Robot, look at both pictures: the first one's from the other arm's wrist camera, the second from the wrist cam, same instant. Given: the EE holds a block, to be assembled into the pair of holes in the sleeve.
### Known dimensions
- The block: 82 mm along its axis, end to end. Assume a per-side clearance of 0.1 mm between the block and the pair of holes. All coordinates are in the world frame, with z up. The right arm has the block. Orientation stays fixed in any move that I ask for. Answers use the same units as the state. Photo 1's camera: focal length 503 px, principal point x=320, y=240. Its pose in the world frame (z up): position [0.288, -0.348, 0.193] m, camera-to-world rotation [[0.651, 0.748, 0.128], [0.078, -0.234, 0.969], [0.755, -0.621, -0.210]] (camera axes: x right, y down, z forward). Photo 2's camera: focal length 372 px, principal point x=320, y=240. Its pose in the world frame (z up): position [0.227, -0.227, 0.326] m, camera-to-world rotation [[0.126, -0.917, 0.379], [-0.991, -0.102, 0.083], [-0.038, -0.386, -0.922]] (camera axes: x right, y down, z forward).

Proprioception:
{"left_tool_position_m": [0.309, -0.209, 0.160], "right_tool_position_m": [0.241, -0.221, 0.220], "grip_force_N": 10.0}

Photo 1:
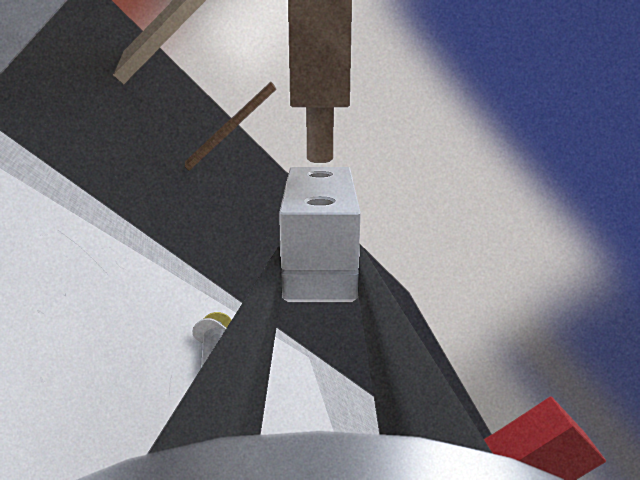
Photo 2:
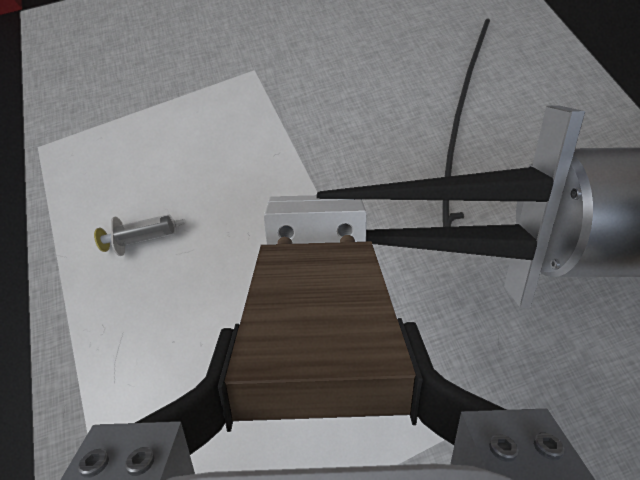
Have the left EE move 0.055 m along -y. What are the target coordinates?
[0.309, -0.264, 0.160]
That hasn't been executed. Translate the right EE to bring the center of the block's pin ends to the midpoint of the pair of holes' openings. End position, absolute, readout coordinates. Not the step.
[0.248, -0.220, 0.213]
